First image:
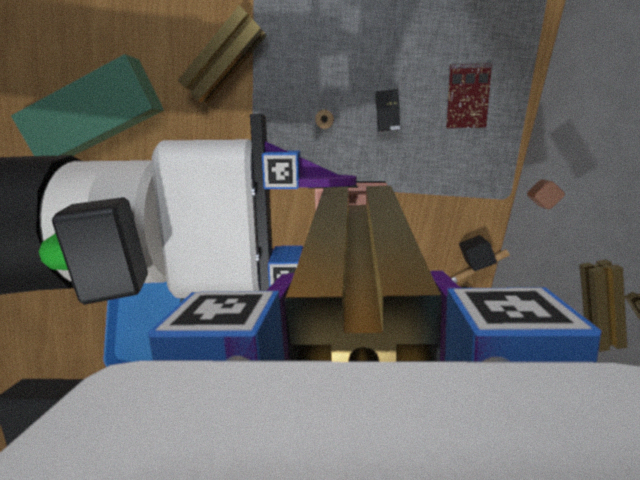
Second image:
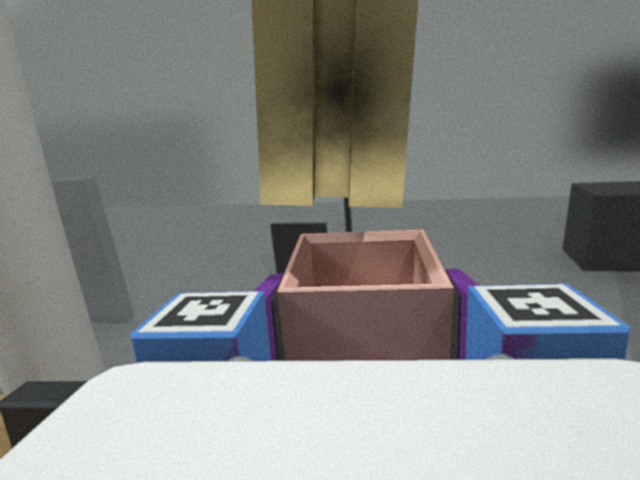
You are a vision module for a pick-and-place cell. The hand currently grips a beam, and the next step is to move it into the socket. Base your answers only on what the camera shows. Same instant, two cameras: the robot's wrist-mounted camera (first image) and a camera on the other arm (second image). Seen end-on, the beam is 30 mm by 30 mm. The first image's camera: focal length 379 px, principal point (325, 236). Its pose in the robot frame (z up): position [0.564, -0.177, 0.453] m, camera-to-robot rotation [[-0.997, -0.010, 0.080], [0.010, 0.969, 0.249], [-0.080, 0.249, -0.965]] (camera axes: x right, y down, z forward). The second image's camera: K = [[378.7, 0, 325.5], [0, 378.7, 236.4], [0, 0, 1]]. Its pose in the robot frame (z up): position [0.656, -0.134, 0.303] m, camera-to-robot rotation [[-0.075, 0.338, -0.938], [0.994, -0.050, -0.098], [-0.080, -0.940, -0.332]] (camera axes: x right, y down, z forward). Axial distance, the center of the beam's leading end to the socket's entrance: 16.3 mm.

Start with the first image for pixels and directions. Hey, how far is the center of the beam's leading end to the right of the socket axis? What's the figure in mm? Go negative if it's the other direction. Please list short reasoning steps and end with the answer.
Leading end at (357, 218), socket at (351, 224)
Gap along the axis ≈ 16.3 mm
Pushed straight in, it lands at (357, 211)
Its miss has a component of 5.8 px to the right
Scale that way ≈ 2.0 px/mm
Offset = 5.8 / 2.0 = 2.9 mm
Answer: 2.9
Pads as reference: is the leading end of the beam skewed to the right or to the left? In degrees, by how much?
0 degrees
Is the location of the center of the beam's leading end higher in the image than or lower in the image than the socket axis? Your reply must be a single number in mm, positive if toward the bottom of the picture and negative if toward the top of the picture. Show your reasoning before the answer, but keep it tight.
Leading end at (357, 218), socket at (351, 224)
Gap along the axis ≈ 16.3 mm
Pushed straight in, it lands at (357, 211)
Its miss has a component of 13.2 px toward the top of the picture
Scale that way ≈ 1.95 px/mm
Offset = 13.2 / 1.95 = 6.8 mm
Answer: -6.8
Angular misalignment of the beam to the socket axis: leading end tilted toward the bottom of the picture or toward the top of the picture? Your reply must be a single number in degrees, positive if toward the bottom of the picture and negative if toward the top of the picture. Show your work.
Leading end at (357, 218)
50 mm back along its center line: (359, 262)
If it were straight, that would be at (358, 251)
The difference has a component of 11.1 px toward the bottom of the picture
At about 2.86 px/mm, that's 11.1 / 2.86 = 3.9 mm
Its back end leans asin(3.9 / 50) = 4° that way, so its leading end points toward the top of the picture
Answer: -4
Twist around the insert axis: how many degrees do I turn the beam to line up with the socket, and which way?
2°, clockwise
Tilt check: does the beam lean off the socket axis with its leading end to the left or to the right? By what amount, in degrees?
1 degree left
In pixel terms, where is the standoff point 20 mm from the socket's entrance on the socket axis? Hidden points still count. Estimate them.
(351, 235)
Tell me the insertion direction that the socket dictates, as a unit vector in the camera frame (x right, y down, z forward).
[0.08, -0.26, 0.96]
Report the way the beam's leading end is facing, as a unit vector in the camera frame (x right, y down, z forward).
[0.07, -0.34, 0.94]
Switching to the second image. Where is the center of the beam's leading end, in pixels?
(332, 190)
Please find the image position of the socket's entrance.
(362, 254)
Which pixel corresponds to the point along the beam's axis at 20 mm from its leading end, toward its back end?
(334, 106)
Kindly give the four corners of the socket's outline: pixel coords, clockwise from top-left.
(310, 237), (414, 233), (434, 279), (294, 283)
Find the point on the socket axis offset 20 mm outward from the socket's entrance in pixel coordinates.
(359, 176)
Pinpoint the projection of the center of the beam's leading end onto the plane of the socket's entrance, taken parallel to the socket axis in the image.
(336, 251)
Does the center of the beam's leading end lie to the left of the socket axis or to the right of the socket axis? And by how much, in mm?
6.6 mm left
